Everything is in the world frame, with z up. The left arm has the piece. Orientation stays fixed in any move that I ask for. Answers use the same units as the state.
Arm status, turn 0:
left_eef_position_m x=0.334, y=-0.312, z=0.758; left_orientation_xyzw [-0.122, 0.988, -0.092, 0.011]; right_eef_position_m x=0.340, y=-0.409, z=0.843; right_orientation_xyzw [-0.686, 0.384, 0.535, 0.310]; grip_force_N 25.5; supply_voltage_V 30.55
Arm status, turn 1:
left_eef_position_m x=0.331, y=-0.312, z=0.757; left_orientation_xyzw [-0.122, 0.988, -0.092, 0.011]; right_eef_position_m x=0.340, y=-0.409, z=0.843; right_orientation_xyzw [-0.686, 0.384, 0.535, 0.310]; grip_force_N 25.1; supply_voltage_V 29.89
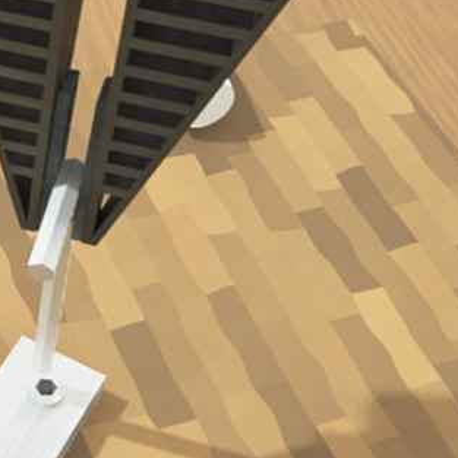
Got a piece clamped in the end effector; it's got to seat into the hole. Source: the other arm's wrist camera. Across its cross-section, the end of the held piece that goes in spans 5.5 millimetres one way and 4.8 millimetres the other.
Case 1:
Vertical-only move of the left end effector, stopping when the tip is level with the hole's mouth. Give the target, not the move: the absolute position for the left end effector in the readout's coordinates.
x=0.331, y=-0.312, z=0.749
